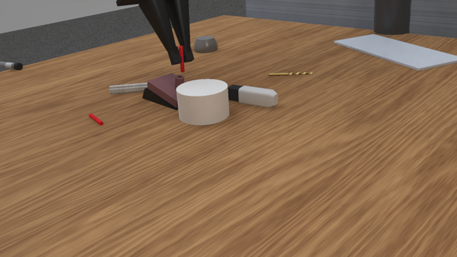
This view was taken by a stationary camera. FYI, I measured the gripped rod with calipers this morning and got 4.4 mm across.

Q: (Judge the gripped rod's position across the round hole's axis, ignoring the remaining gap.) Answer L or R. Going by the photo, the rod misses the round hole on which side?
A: R
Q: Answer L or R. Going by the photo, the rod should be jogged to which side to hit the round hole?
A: L
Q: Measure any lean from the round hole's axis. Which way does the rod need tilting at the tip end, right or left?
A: Left
